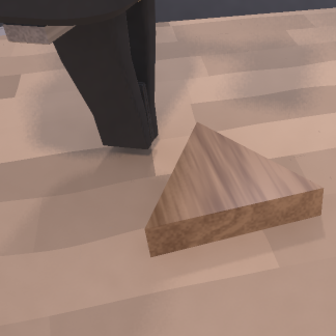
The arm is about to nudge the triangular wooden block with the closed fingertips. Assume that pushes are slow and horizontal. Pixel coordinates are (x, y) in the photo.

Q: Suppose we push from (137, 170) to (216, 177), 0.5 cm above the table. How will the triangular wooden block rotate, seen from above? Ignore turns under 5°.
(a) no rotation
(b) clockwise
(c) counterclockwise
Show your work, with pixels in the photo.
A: In the photo, it goes mostly right.
The center of mass is at (223, 187). Projected to the push's height, it's at (224, 192).
The push's line passes above the center of mass.
Pushing right, above the center of mass, turns it clockwise.
Answer: b
